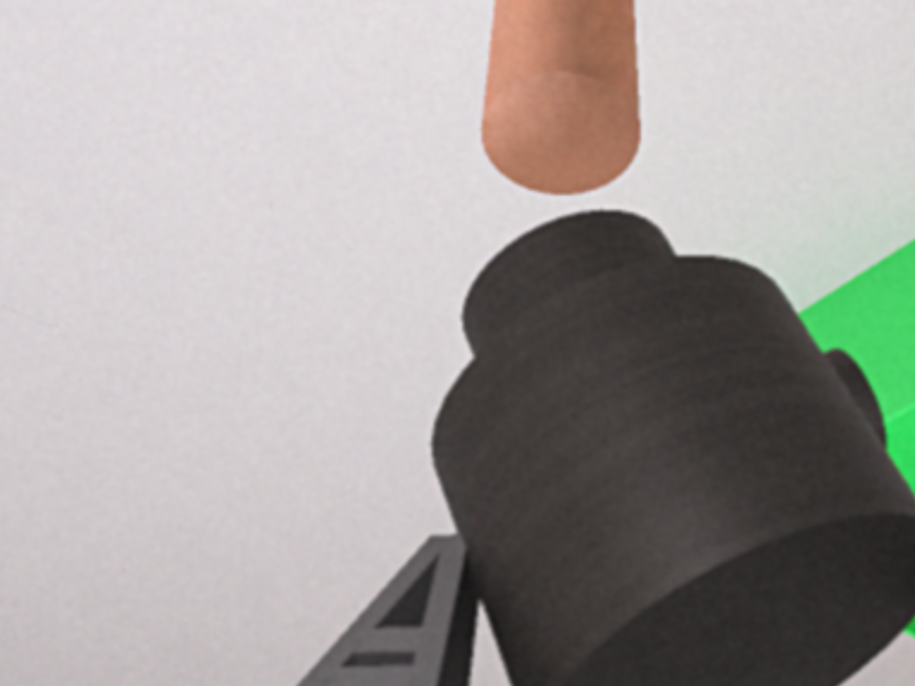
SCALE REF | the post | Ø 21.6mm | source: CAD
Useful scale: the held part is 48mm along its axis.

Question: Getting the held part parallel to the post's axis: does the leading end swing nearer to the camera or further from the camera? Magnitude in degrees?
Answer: 2 degrees further

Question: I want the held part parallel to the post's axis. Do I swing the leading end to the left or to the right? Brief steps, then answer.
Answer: Leading end at [569, 290]
30 mm back along its center line: [673, 500]
If it were straight, that would be at [564, 513]
The difference has a component of 109.3 px to the right
At about 10.12 px/mm, that's 109.3 / 10.12 = 10.8 mm
Its rear end leans asin(10.8 / 30) = 21° that way, so its leading end points to the left
Answer: Right

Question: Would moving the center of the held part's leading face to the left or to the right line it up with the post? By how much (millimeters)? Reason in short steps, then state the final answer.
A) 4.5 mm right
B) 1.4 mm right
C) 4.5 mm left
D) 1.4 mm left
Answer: Leading end at [569, 290], post at [561, 136]
Gap along the axis ≈ 30.9 mm
Pushed straight on, it lands at [572, 124]
Its miss has a component of 10.7 px to the right
Scale that way ≈ 7.46 px/mm
Offset = 10.7 / 7.46 = 1.4 mm
Answer: D
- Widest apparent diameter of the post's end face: 160 px
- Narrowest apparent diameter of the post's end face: 123 px
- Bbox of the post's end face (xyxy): [480, 71, 640, 195]
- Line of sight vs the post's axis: 39 degrees
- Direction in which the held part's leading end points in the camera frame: [-0.42, -0.65, 0.63]
